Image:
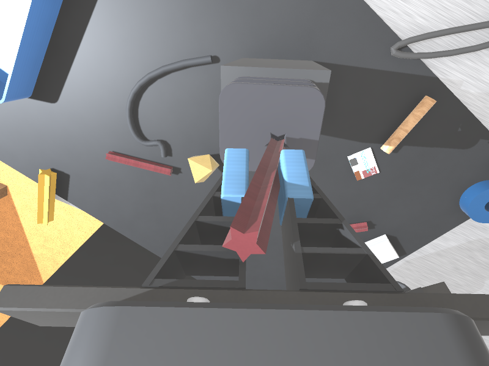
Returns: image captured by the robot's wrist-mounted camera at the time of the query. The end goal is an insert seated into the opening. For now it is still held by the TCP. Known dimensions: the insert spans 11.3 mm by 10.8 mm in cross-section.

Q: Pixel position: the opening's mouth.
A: (277, 143)

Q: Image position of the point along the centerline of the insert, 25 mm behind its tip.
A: (271, 164)

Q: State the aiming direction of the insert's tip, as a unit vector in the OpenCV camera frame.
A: [0.22, -0.43, 0.88]

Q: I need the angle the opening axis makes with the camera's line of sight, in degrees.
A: 20

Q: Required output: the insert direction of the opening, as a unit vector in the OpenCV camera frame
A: [0.13, -0.48, 0.87]

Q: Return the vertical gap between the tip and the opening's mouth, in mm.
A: 6.4

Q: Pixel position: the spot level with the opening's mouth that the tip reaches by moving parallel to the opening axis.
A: (277, 143)

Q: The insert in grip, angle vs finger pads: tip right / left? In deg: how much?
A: 12° right

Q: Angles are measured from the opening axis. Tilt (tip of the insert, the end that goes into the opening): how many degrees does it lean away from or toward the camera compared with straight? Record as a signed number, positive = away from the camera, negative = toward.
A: 3°

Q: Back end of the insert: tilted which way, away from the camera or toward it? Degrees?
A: Toward the camera, 3°

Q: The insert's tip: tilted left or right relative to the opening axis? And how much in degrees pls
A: 5° right

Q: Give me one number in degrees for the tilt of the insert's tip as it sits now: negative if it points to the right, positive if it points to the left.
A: -5°

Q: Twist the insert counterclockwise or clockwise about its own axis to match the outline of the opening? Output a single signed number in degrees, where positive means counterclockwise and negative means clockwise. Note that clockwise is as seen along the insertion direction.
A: -1

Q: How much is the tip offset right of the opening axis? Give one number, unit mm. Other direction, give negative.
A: 0.0

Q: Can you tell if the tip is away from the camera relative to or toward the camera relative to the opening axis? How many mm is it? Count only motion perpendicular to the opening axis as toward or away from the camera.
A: 0.1 mm toward
